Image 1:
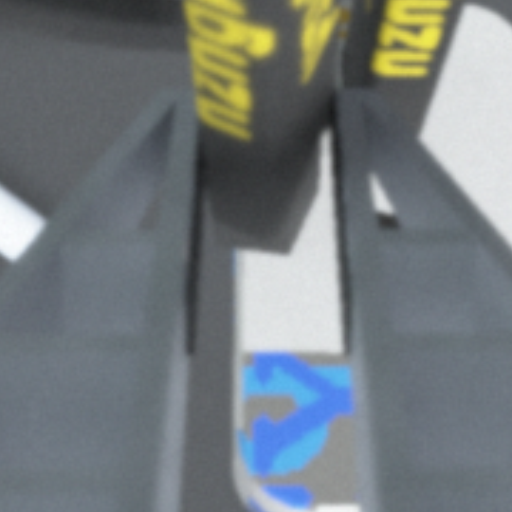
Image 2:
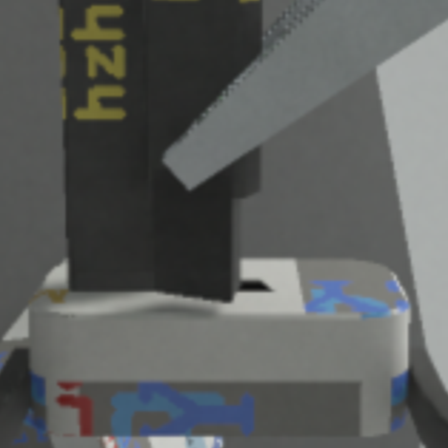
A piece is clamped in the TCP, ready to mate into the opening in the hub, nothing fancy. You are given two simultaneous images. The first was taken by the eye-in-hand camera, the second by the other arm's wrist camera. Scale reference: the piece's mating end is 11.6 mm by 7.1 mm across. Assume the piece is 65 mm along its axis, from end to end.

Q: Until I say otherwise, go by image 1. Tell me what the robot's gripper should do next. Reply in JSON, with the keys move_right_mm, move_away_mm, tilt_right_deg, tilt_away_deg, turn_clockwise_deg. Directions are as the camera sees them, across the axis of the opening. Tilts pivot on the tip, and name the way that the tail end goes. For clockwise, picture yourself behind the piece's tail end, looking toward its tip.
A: {"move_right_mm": 11.9, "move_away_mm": -1.1, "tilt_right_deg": 3, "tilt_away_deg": 1, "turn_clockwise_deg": -24}
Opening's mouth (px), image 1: [382, 257]
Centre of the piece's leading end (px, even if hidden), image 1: [272, 210]
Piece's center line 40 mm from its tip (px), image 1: [270, 49]
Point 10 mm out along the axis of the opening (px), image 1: [393, 226]
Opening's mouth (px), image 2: [234, 285]
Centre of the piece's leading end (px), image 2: [204, 291]
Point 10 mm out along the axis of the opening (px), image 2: [234, 219]
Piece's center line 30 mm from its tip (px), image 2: [202, 72]
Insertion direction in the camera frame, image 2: [0.00, 0.98, 0.19]
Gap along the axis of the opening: 2.3 mm
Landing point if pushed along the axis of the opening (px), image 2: [204, 307]
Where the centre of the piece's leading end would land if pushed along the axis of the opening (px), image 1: [271, 217]
